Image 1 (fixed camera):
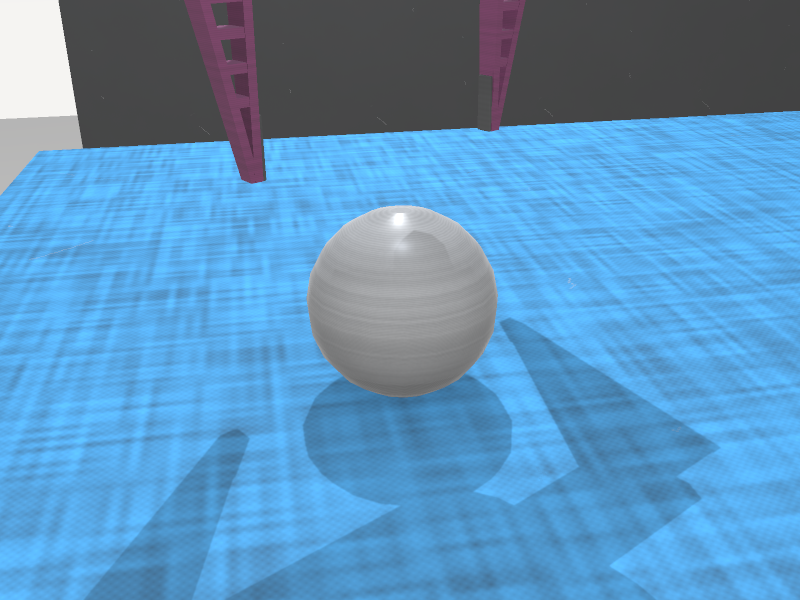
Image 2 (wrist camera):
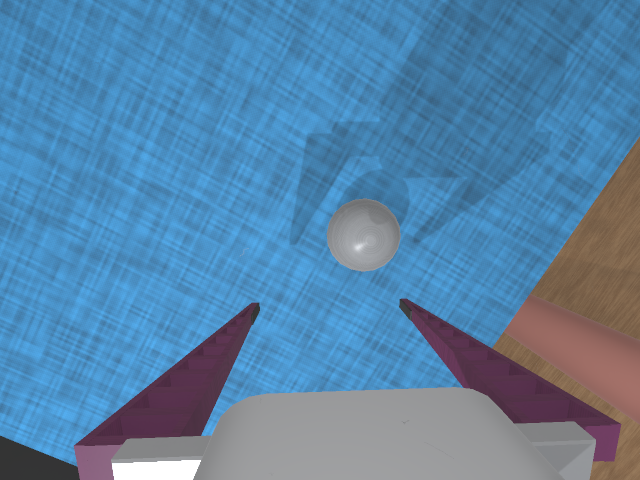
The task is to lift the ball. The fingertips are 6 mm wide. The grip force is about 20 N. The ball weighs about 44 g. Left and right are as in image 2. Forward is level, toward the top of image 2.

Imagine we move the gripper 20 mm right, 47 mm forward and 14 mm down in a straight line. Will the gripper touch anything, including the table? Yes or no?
No
